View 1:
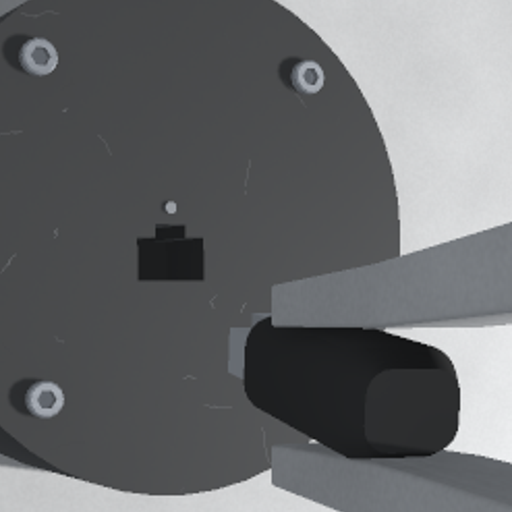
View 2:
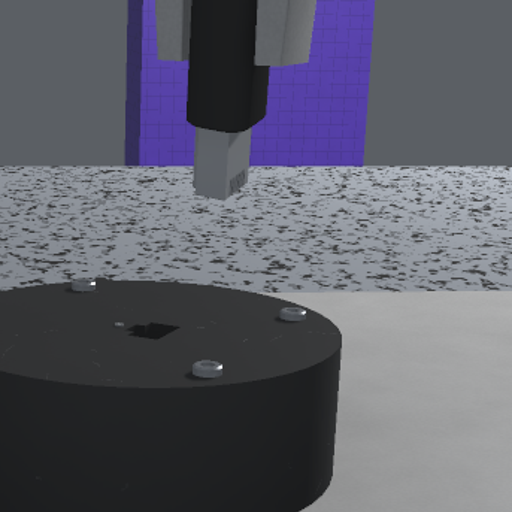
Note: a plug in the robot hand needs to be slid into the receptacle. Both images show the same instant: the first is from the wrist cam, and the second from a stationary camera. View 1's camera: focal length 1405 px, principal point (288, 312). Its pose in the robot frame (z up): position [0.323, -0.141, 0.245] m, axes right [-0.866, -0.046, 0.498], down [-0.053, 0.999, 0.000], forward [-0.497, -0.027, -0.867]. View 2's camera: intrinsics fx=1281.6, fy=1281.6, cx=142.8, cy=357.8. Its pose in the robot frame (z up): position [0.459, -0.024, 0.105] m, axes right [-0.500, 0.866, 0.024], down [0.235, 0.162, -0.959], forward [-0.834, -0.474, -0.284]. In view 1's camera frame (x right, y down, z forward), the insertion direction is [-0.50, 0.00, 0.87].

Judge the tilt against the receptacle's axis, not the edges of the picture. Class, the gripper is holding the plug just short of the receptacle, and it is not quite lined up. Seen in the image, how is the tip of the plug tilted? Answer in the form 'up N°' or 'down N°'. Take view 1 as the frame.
up 6°

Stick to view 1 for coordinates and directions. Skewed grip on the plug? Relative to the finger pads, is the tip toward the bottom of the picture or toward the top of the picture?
Up

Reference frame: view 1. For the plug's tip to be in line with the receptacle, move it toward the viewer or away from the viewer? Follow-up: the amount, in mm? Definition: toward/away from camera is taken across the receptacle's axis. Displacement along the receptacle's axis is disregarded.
Toward, 0.1 mm

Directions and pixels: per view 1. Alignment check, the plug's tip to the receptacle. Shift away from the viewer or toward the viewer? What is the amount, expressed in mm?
Toward, 0.1 mm

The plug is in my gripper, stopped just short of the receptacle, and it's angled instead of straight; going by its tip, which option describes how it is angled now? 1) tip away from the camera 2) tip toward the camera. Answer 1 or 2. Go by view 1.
1

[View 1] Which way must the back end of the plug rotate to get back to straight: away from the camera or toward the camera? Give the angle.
Away from the camera, 11°
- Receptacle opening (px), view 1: (171, 259)
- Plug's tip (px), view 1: (266, 349)
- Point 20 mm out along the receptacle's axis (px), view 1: (225, 254)
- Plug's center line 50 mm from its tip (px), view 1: (399, 405)
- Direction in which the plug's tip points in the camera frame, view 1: [-0.32, -0.10, 0.94]
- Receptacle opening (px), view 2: (154, 330)
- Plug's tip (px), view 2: (221, 189)
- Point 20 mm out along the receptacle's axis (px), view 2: (156, 240)
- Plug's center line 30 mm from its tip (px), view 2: (230, 45)
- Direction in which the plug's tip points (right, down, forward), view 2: [-0.03, 0.87, 0.49]
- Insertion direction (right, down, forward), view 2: [-0.02, 0.96, 0.28]
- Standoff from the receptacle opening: 32.3 mm
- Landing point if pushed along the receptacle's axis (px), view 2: (215, 340)
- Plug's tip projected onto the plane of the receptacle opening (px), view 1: (172, 345)

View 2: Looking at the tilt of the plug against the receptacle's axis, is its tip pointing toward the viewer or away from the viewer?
Away
